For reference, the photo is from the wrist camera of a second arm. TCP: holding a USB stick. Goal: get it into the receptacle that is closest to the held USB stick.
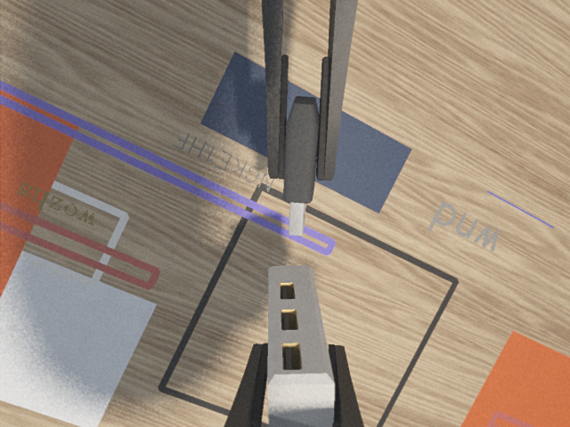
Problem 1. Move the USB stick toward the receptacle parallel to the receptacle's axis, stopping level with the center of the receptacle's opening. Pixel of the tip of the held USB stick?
(297, 288)

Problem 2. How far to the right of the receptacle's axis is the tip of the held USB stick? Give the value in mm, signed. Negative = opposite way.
+3.4

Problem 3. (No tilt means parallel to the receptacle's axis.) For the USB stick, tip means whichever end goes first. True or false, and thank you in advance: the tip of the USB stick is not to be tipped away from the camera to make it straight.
True

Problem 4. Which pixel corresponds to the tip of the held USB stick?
(297, 227)

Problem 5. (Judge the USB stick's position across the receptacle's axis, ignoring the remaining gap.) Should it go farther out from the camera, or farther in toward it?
Farther in toward the camera, 1.4 mm.

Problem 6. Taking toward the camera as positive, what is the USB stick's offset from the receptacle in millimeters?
-1.4 mm

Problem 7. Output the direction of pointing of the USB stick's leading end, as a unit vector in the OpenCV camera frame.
[-0.05, 0.90, 0.44]

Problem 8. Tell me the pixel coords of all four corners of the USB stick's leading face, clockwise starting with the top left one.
(292, 218), (305, 220), (302, 236), (288, 235)

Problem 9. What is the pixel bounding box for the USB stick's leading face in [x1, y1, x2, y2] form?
[288, 218, 305, 236]

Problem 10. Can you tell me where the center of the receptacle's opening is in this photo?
(287, 290)

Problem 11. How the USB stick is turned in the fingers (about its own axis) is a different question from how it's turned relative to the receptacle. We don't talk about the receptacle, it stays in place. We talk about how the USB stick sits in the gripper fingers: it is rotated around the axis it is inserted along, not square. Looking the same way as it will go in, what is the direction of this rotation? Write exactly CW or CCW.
CW

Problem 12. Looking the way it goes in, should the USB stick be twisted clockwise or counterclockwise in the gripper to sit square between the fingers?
It should be twisted counterclockwise in the gripper.

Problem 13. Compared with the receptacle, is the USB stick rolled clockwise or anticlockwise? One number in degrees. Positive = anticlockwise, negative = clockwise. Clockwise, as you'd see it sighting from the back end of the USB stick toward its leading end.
-8

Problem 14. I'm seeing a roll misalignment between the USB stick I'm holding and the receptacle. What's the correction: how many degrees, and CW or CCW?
8° CCW

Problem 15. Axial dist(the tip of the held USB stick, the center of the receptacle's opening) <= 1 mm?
no
